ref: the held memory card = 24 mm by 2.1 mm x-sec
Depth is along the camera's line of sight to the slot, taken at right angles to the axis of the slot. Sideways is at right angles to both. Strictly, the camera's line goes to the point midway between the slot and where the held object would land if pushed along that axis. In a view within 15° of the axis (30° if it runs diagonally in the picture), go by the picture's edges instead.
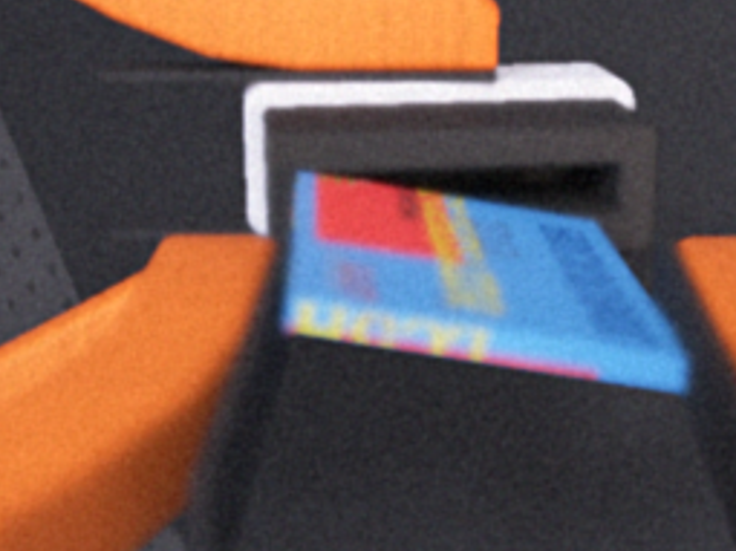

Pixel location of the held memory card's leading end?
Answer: (445, 209)

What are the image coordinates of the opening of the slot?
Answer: (465, 195)

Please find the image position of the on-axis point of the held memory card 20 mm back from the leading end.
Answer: (471, 284)

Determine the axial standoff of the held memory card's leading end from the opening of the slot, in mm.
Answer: 4

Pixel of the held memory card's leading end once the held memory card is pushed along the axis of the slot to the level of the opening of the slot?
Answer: (437, 195)

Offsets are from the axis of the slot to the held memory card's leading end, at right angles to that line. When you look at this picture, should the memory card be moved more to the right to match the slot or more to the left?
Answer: right

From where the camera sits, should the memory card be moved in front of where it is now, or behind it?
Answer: behind

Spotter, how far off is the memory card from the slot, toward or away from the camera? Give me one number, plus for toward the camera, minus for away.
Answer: +1 mm

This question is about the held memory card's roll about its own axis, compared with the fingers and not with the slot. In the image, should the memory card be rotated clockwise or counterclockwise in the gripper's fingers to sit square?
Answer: counterclockwise

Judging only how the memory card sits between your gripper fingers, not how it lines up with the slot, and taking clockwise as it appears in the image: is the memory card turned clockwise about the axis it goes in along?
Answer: Yes

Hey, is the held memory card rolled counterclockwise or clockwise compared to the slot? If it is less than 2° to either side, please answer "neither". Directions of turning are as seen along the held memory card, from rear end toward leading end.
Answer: Clockwise

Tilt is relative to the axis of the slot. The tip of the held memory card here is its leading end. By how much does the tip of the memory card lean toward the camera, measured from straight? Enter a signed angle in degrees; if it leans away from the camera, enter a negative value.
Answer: -2°

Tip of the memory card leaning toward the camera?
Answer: No

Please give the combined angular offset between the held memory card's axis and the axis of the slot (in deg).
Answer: 3
